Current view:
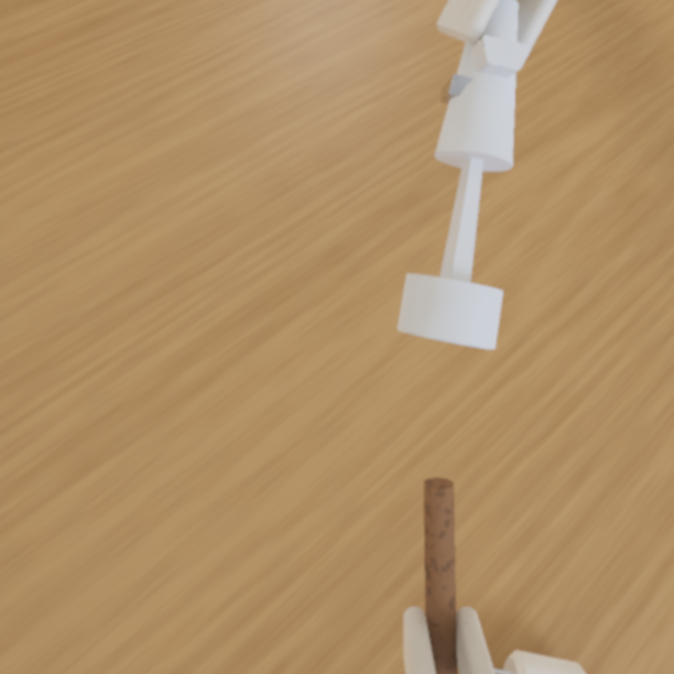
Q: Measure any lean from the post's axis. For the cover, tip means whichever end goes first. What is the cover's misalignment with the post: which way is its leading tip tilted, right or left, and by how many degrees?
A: Left, 10 degrees
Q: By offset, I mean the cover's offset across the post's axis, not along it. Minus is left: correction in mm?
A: -1.6 mm
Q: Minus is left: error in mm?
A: 1.6 mm
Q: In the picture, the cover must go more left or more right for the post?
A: More left
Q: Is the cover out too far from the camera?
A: No
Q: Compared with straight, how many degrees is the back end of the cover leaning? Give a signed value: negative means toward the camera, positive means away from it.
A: +8°
